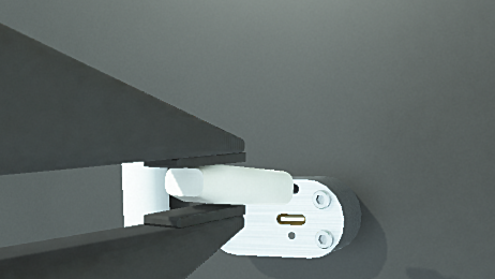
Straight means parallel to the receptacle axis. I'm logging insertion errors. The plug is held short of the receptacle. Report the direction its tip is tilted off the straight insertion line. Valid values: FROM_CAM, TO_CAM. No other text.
FROM_CAM
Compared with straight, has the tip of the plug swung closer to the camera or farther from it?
farther
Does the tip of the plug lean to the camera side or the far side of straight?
It leans to the far side, by 2°.
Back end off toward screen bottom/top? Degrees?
Toward screen top, 7°
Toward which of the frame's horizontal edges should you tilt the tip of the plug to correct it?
Toward the top edge
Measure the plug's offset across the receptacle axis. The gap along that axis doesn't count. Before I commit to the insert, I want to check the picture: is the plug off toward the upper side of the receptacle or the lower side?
It's off toward the upper side in the picture.
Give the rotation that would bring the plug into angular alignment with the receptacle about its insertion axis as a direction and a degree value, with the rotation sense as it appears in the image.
anticlockwise 4 deg
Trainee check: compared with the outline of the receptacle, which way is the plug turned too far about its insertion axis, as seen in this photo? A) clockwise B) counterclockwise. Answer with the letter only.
A
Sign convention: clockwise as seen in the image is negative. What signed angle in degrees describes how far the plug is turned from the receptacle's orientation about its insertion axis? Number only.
-4
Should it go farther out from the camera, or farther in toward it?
Farther out from the camera, 12.5 mm.
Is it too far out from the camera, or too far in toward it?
Too far in toward the camera, 12.5 mm.
